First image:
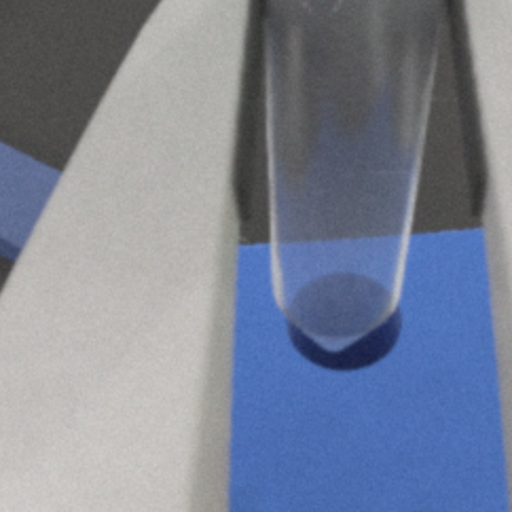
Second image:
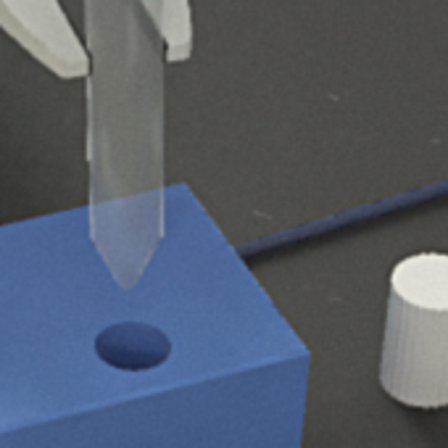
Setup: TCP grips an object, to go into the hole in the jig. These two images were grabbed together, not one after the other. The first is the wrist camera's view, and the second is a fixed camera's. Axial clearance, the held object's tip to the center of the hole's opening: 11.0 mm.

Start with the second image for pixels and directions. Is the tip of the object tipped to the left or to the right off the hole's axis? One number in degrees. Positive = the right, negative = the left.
+3

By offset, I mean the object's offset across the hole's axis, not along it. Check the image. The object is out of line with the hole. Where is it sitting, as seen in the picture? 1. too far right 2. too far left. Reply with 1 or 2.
2

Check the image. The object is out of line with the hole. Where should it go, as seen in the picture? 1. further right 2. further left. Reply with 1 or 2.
1

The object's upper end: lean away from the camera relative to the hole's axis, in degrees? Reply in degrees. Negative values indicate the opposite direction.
-1

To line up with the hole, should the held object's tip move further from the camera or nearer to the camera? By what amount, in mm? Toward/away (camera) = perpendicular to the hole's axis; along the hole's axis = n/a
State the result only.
Nearer, 9.2 mm

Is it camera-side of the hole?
No.

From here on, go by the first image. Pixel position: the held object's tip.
[333, 338]

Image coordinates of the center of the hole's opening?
[344, 320]

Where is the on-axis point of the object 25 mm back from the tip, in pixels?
[339, 234]

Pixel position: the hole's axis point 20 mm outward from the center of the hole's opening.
[342, 246]

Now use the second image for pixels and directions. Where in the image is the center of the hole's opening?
[132, 346]

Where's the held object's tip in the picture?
[126, 282]

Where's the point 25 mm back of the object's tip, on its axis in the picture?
[125, 195]

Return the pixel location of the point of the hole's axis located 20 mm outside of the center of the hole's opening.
[136, 277]

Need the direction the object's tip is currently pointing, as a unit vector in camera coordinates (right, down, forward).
[0.05, 0.72, 0.69]

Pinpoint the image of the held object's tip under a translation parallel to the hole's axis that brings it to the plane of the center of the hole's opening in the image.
[125, 320]

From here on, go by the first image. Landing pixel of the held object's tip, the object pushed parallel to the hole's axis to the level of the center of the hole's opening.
[335, 374]

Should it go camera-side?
No.

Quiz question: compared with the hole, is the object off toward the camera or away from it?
Toward it
